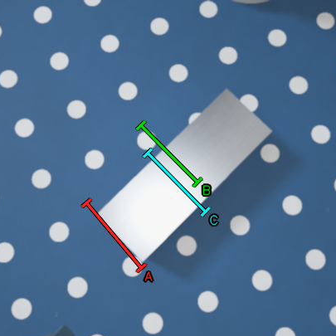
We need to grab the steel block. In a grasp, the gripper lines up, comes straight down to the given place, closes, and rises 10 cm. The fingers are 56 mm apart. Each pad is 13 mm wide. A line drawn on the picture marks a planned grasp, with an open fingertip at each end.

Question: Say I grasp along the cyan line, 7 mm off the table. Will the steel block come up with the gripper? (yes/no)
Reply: yes
